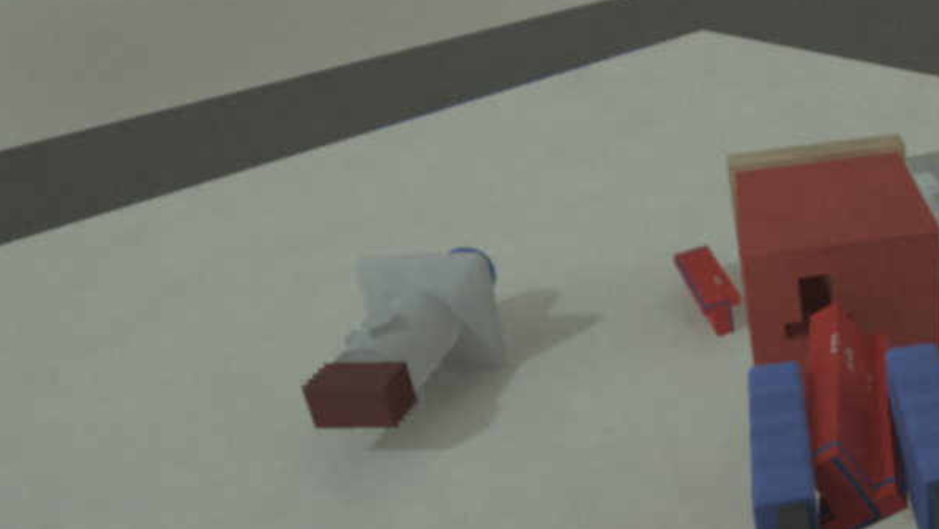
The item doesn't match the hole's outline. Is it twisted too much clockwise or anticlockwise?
anticlockwise
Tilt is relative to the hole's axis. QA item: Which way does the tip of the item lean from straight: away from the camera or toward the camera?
The tip leans 2° away from the camera.
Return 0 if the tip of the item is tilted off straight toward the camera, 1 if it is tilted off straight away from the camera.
1
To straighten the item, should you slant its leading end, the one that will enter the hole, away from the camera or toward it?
toward
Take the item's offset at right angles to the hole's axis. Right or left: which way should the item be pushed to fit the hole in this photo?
It should be pushed to the left.
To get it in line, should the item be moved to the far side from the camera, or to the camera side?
To the camera side, 4.4 mm.
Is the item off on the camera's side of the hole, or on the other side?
the other side
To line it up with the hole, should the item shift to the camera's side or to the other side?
the camera's side
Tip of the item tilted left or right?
Right
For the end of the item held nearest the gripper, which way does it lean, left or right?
left
